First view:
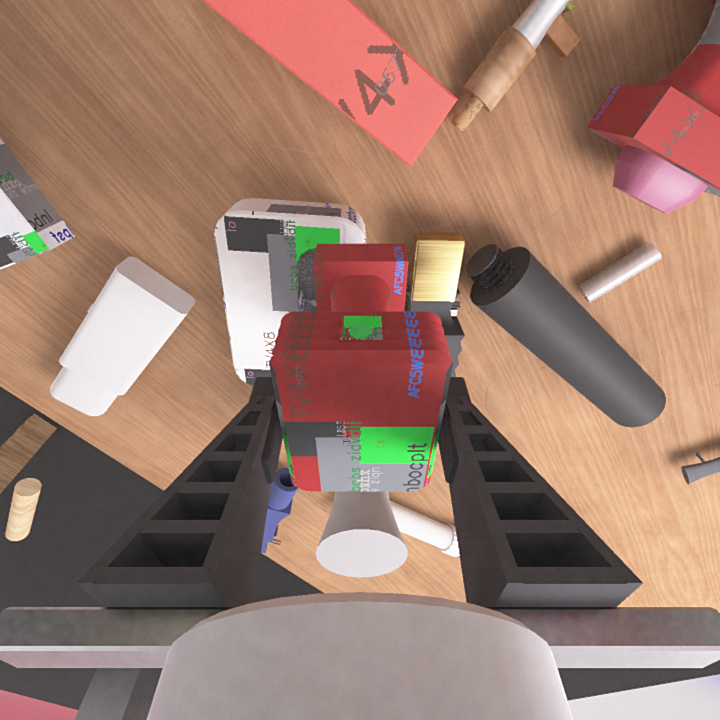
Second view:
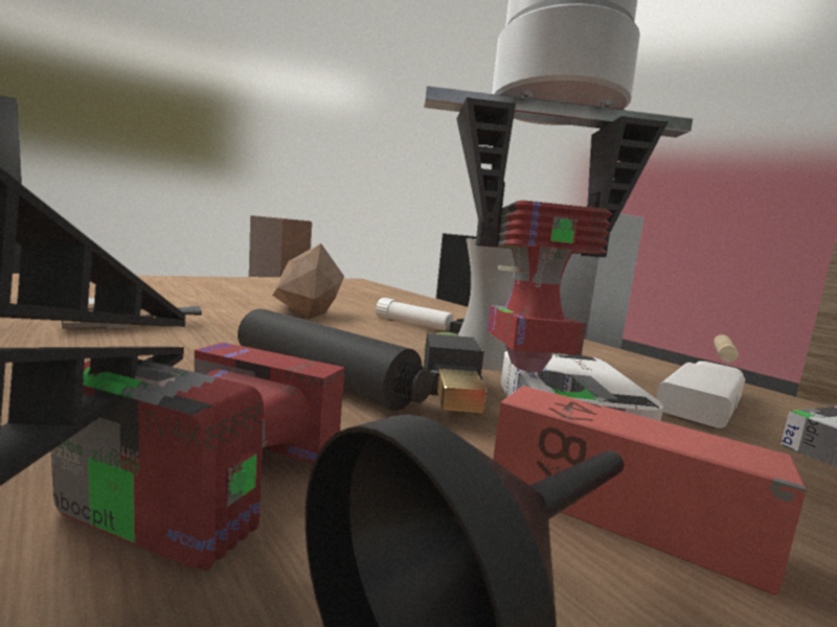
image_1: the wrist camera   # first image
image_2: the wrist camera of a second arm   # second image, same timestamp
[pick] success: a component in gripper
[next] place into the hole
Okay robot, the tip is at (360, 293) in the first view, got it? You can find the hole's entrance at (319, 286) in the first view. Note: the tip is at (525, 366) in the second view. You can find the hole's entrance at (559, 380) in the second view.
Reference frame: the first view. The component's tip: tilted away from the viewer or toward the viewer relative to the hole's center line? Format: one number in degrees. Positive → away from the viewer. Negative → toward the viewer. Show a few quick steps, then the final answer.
Tip at (360, 293)
50 mm back along its center line: (360, 380)
If it were straight, that would be at (361, 371)
The difference has a component of 8.9 px away from the viewer
At about 2.74 px/mm, that's 8.9 / 2.74 = 3.2 mm
Its back end leans asin(3.2 / 50) = 4° that way, so its tip points toward the viewer
So: -4

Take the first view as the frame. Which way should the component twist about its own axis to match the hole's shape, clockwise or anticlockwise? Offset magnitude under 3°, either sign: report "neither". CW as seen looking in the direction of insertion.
Clockwise
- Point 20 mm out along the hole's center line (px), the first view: (314, 310)
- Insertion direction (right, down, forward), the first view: [0.00, -0.58, 0.81]
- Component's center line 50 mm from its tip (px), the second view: (539, 258)
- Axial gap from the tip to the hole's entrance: 5.3 mm
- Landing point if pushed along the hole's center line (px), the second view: (524, 377)
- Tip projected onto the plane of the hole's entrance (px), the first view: (360, 287)
